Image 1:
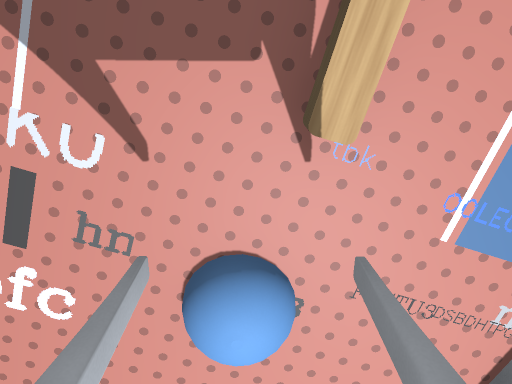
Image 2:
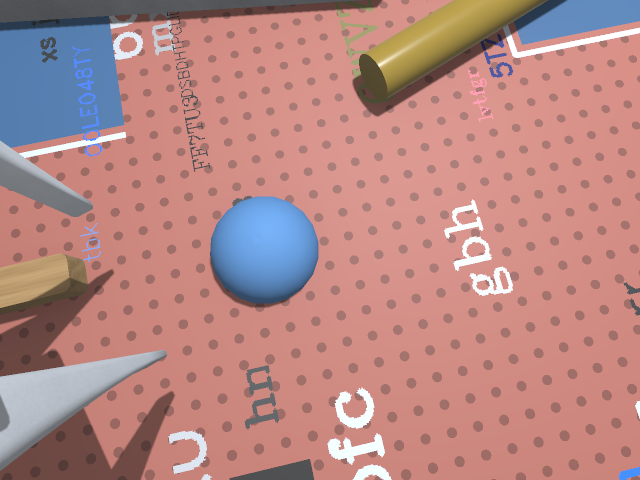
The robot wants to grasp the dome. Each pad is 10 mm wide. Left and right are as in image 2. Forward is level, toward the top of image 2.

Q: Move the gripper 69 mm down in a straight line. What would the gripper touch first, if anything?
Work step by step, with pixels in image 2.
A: Path of the gripper's tip: (119, 281) to (174, 293)
Height above the table: 58 mm to -11 mm
After 59 mm, a finger hits the table at (135, 242).
Answer: The table
